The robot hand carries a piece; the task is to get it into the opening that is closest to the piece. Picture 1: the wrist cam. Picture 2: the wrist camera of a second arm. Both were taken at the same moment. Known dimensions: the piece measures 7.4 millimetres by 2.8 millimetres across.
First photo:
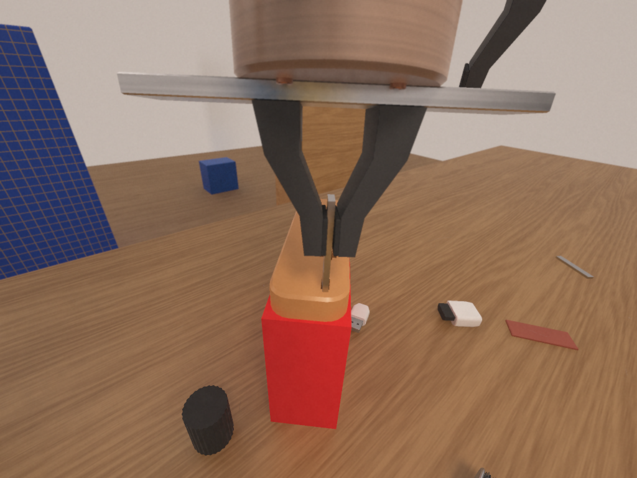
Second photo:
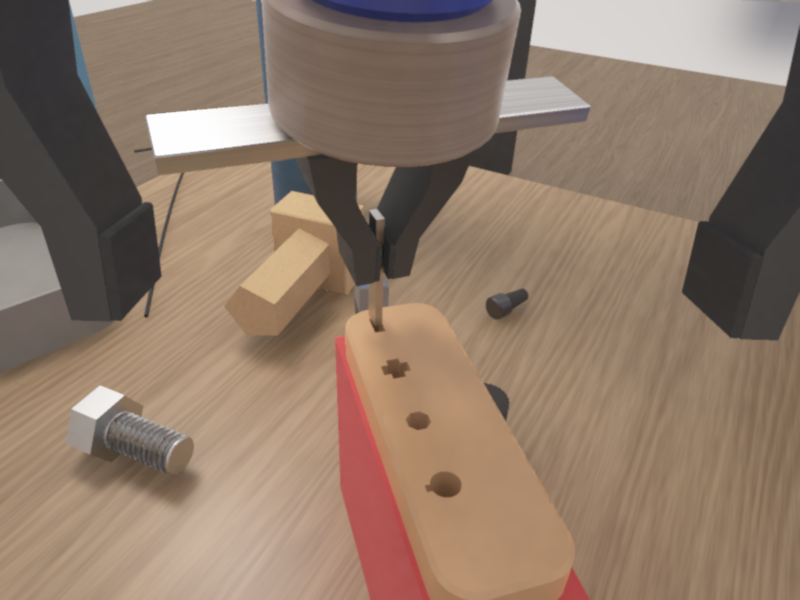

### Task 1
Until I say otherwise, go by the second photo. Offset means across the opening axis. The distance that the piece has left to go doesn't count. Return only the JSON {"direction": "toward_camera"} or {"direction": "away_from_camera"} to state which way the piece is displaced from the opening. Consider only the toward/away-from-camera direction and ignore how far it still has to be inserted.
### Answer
{"direction": "away_from_camera"}

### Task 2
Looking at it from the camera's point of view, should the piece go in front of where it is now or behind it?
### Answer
front

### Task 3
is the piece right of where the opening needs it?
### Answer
no
